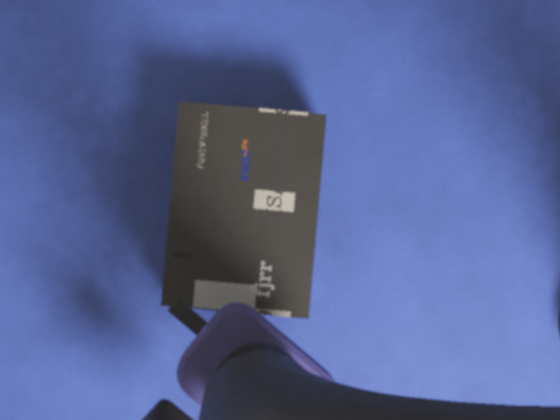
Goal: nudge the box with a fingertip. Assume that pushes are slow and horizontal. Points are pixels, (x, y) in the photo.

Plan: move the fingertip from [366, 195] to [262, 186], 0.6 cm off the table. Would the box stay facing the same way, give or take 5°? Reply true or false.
false

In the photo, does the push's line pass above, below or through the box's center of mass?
Above it
